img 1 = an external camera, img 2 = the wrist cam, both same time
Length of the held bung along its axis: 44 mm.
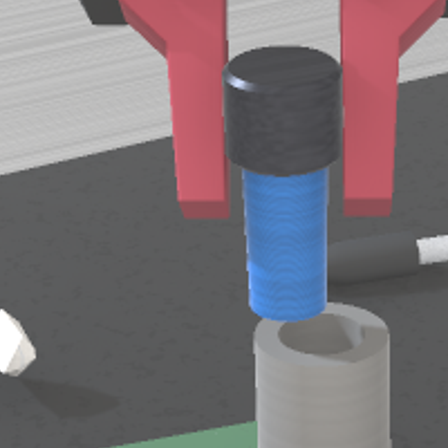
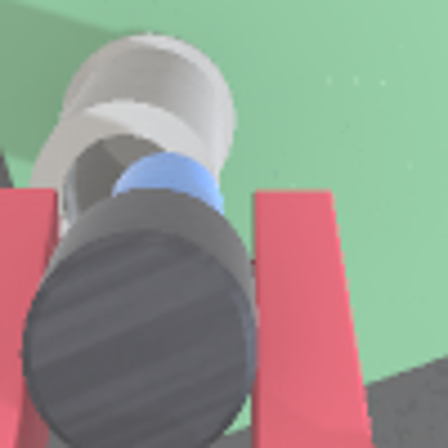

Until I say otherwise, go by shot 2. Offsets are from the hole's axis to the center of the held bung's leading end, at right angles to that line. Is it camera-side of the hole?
Yes.

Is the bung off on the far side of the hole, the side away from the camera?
No

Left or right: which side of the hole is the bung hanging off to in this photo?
right
